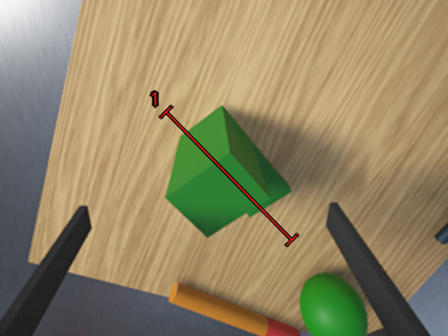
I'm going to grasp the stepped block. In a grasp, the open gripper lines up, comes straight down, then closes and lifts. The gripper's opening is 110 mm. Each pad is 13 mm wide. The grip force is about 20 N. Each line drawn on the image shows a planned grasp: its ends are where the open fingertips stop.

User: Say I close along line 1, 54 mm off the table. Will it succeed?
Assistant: Yes
